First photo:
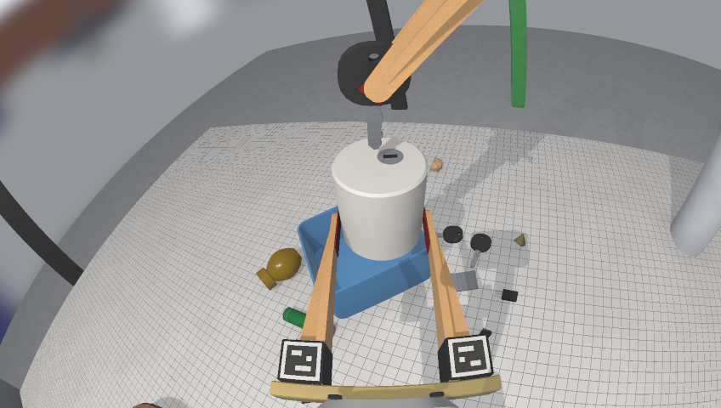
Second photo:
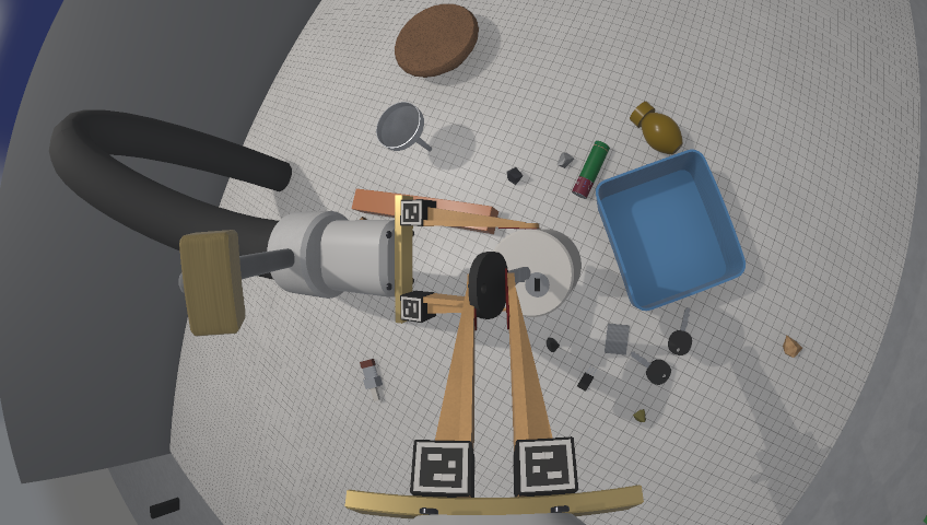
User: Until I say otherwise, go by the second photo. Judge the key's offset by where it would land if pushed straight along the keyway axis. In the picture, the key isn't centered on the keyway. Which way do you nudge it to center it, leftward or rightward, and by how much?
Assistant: Rightward, 3.0 mm
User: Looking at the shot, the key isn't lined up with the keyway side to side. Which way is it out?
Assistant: Left
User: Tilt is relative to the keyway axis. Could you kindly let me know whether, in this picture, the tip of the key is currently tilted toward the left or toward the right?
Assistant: The tip is tilted toward the right.
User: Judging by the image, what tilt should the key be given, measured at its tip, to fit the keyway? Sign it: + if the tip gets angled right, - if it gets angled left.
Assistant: -11°
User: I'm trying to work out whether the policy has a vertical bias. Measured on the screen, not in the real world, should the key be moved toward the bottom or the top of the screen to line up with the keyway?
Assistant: Bottom
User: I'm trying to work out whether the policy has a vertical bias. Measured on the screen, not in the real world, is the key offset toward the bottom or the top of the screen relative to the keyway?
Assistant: Top
